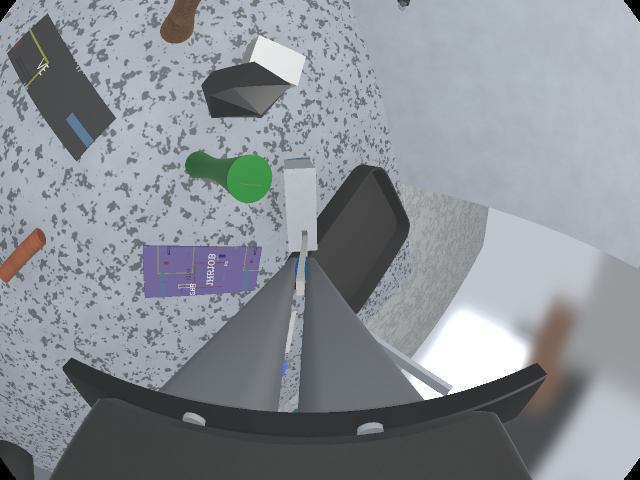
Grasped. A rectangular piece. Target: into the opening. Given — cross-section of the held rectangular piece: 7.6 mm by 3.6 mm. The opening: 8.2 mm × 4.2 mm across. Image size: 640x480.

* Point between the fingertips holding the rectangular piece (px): (302, 262)
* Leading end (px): (305, 240)
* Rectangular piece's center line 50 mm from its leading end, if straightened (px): (311, 278)
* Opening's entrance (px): (304, 235)
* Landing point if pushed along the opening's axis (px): (304, 235)
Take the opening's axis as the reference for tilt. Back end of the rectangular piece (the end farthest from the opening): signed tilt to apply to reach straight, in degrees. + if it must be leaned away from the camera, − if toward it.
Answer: 8°
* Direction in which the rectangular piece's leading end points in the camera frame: [-0.02, -0.31, 0.95]
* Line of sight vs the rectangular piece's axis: 18°
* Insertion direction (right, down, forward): [-0.12, -0.42, 0.90]
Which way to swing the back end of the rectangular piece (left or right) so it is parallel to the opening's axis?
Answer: Right
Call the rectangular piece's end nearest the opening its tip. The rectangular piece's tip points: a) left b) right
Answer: b
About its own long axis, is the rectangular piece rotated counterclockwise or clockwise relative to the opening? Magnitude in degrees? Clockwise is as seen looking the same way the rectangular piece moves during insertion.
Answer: Clockwise, 1°
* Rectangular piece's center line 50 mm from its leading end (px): (302, 268)
